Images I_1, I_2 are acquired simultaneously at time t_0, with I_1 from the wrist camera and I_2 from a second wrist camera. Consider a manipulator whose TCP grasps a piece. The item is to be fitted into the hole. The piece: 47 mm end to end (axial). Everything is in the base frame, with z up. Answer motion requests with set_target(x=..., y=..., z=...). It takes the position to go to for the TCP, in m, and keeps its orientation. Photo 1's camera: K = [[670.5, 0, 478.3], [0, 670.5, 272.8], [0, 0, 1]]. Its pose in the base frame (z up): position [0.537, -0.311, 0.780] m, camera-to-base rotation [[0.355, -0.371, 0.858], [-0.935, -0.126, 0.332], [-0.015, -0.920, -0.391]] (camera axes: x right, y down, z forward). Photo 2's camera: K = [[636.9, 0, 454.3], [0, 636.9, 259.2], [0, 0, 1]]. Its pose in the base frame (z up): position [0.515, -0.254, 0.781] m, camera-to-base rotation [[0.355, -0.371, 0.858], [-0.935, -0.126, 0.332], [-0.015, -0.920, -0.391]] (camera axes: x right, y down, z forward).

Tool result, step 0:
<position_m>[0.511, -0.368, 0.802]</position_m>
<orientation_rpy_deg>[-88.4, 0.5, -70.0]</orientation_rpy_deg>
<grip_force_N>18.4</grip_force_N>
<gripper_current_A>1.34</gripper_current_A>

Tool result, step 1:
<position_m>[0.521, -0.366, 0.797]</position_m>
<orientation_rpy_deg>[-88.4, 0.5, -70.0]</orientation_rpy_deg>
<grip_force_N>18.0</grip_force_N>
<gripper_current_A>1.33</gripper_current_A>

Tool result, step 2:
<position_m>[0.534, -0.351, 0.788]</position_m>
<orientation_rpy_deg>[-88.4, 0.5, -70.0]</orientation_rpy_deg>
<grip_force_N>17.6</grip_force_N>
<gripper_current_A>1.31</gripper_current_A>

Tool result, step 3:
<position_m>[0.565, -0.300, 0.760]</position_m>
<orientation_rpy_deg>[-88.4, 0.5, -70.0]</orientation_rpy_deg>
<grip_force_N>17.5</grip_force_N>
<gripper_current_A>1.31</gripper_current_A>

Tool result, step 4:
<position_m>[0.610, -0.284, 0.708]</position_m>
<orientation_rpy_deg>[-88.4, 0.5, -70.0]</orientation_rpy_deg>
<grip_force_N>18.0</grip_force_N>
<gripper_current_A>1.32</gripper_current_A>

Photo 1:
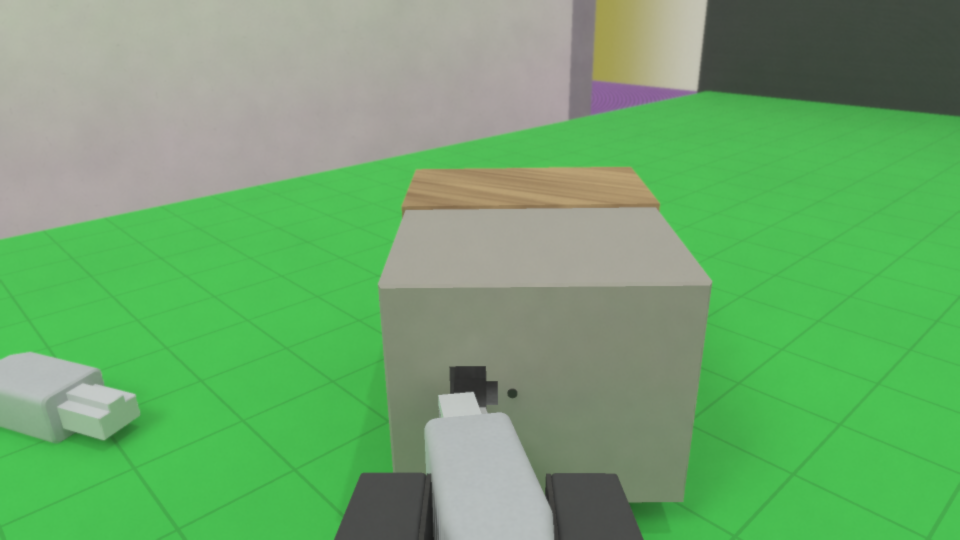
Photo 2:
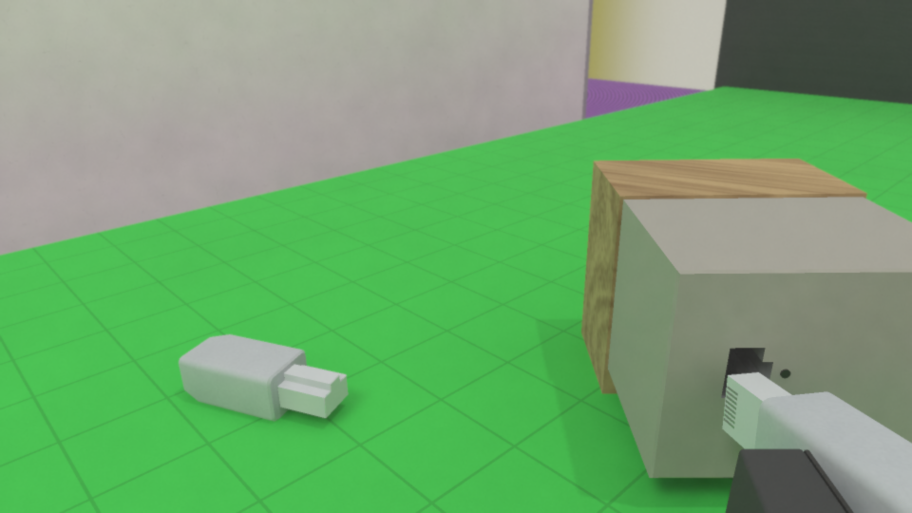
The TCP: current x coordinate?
0.610 m
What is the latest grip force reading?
18.0 N
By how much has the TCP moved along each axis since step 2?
[0.076, 0.067, -0.080]
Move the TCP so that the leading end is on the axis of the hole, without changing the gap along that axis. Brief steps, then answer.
Now at [0.610, -0.284, 0.708]
Move by [0.001, -0.002, 0.003]
x: 0.610 + 0.001 = 0.611
y: -0.284 - 0.002 = -0.286
z: 0.708 + 0.003 = 0.711
=> set_target(x=0.611, y=-0.286, z=0.711)
